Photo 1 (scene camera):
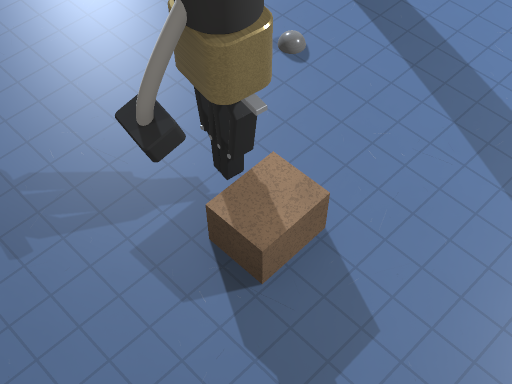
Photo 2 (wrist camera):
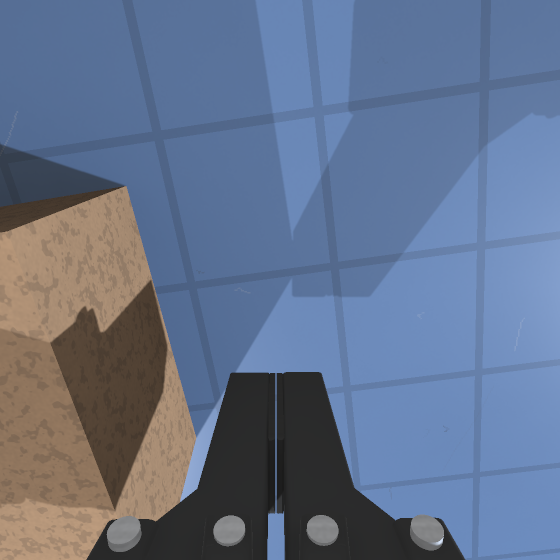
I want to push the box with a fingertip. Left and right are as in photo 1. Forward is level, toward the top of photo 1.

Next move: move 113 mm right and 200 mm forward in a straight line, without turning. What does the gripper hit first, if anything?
Nothing
